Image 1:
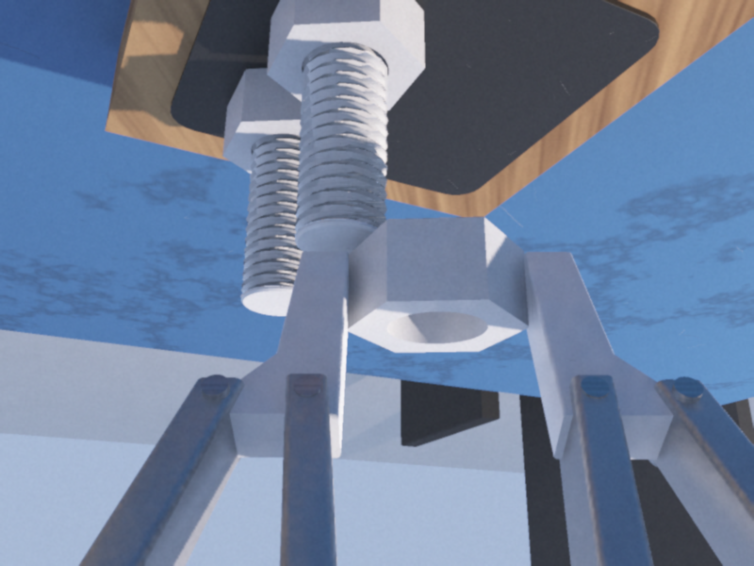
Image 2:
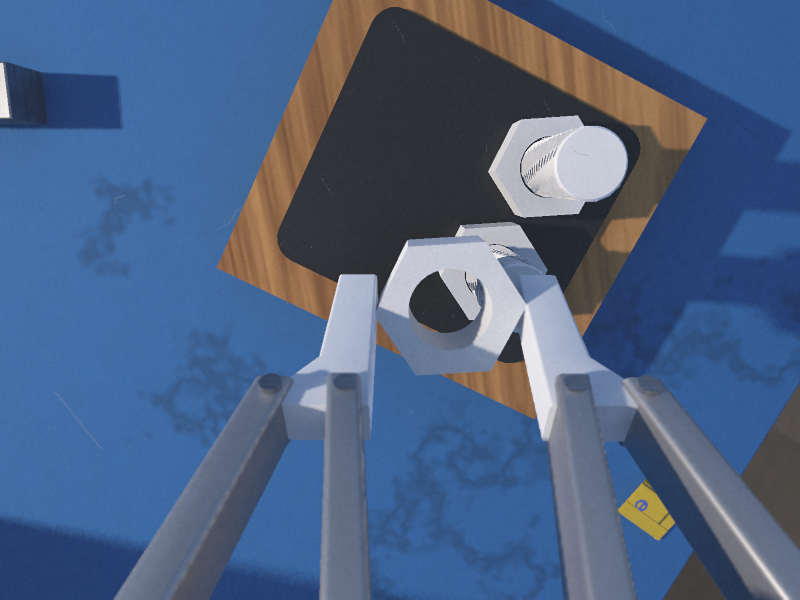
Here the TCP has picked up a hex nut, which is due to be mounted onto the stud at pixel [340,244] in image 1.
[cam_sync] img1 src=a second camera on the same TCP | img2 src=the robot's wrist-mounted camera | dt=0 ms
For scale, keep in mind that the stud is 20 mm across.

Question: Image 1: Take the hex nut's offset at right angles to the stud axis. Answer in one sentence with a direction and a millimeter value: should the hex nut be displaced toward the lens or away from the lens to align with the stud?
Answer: It should be displaced 1 mm toward the lens.
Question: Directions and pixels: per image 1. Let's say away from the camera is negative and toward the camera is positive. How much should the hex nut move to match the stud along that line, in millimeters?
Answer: +1 mm
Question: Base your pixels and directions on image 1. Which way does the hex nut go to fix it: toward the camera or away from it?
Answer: Toward the camera, 1 mm.
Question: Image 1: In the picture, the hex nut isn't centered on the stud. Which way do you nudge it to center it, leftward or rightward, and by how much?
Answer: Leftward, 20 mm
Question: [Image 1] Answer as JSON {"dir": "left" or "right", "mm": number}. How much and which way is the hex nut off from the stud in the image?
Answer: {"dir": "right", "mm": 20}
